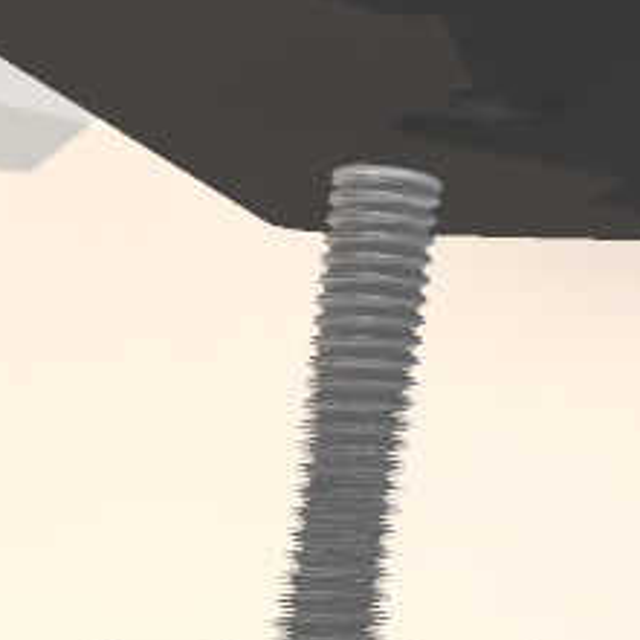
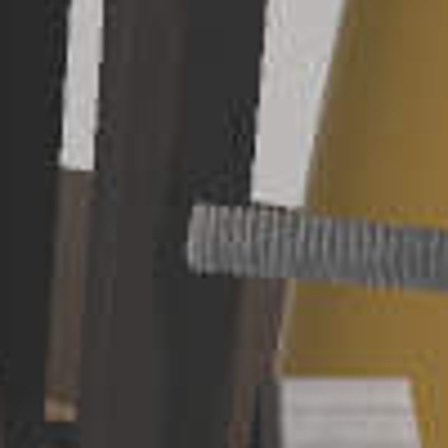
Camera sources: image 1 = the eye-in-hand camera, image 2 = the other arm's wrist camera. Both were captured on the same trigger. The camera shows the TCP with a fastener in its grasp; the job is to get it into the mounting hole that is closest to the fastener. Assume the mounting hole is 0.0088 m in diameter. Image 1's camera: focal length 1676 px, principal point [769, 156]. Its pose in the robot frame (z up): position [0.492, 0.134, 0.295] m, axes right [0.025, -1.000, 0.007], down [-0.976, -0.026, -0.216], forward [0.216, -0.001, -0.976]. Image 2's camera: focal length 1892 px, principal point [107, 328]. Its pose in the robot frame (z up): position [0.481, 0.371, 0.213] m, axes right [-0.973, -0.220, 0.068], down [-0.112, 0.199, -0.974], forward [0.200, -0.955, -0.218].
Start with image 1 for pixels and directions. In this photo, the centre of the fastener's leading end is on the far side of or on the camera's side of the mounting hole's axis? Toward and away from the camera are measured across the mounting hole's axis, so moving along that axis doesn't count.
far side
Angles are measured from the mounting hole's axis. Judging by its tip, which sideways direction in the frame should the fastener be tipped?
Left
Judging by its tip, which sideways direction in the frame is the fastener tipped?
Right
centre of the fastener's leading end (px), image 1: [387, 176]
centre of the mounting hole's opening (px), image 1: [508, 104]
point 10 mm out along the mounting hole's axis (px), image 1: [499, 245]
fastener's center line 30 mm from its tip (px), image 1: [332, 607]
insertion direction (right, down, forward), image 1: [0.02, -0.98, 0.22]
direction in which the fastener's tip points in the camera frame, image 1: [0.07, -0.97, 0.23]
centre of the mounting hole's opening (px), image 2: [174, 182]
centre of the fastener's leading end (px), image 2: [194, 236]
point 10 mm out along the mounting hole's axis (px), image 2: [257, 190]
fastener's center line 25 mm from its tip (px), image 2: [414, 258]
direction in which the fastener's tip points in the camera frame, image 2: [-0.96, -0.11, 0.25]
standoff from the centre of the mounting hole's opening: 4 mm
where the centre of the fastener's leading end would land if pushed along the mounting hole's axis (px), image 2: [156, 232]
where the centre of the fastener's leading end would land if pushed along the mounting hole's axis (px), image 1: [392, 116]
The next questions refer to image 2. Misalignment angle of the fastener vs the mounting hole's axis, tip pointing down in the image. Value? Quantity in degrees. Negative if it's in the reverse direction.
0
